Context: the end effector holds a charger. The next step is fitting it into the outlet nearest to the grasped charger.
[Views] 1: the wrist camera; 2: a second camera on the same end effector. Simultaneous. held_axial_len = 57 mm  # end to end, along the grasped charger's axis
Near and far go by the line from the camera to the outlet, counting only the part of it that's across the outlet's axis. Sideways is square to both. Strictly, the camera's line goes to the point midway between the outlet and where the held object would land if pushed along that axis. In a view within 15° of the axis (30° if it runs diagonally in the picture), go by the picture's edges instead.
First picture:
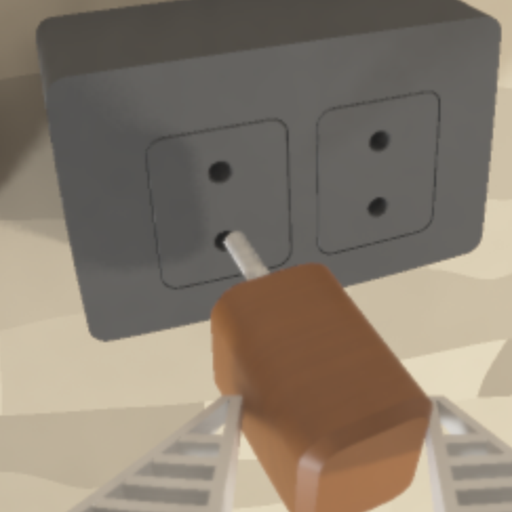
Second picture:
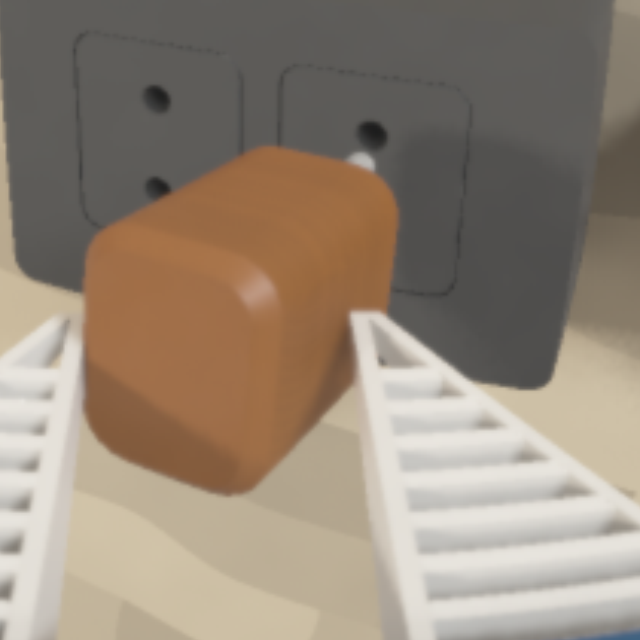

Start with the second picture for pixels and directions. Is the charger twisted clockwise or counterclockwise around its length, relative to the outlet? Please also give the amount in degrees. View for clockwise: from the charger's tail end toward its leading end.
0°
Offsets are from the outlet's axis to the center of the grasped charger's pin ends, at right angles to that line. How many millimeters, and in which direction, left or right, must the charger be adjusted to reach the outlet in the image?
1.4 mm, left
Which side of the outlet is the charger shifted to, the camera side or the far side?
The camera side, 5.1 mm.
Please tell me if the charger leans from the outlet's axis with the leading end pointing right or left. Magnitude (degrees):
right, 9°
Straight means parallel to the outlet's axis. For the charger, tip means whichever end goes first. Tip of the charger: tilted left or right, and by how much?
Right by 9°
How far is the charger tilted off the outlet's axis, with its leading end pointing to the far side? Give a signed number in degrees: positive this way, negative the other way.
5
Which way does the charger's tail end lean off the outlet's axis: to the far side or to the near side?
near side
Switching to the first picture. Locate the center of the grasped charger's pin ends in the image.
x=234, y=270
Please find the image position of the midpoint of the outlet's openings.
x=223, y=207
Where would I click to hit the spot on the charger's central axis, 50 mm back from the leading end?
x=349, y=447
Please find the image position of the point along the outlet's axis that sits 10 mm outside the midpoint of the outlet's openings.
x=235, y=229
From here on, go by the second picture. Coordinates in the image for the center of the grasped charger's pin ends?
x=356, y=221
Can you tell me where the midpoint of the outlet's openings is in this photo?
x=368, y=185
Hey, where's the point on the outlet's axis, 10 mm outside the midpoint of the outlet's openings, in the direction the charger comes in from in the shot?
x=351, y=212
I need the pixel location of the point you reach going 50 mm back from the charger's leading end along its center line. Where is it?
x=195, y=349
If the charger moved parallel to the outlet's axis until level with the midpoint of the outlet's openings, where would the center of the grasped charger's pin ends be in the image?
x=389, y=167
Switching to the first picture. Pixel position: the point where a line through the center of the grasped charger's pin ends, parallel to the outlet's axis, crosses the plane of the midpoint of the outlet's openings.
x=210, y=224
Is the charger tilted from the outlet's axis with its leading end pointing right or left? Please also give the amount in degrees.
left, 3°
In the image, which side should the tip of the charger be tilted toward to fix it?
Right
